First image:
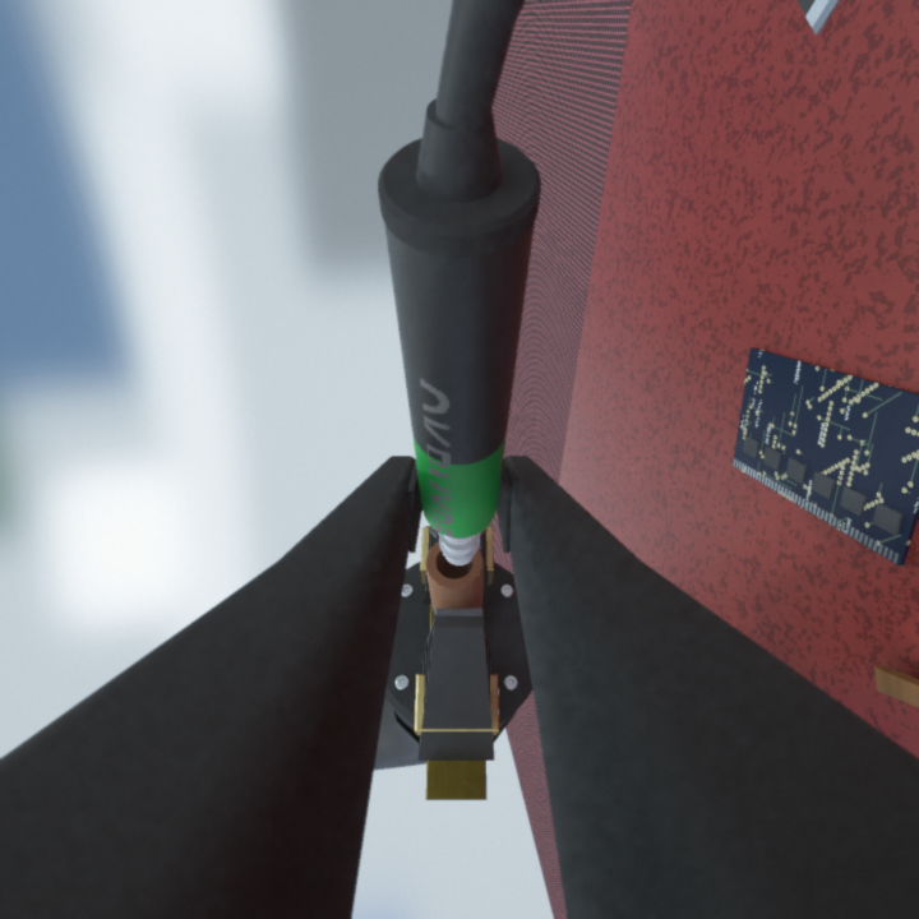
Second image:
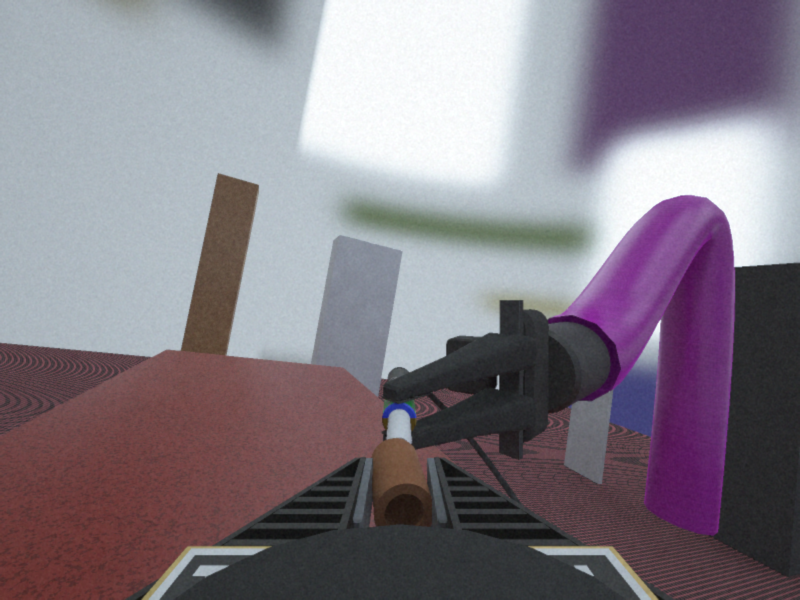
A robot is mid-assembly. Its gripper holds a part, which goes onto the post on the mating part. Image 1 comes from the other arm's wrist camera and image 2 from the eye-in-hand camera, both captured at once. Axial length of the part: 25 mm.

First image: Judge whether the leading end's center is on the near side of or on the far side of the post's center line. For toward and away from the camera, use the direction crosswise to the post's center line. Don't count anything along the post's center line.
Far side

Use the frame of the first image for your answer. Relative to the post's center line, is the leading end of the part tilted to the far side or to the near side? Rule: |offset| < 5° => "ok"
Far side

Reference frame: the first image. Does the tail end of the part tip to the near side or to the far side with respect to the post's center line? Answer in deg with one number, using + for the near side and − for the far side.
7

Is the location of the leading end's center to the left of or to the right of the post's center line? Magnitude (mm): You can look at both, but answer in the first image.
1.3 mm left
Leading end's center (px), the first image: [454, 561]
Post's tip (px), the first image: [459, 550]
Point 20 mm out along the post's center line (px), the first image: [459, 576]
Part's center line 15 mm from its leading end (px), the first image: [456, 585]
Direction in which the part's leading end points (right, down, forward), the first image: [-0.03, -0.60, -0.80]
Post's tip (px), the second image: [399, 447]
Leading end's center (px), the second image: [394, 460]
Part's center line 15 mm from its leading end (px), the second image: [399, 488]
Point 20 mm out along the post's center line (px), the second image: [398, 478]
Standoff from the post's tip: 12.2 mm
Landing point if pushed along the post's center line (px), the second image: [394, 443]
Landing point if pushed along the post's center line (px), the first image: [454, 544]
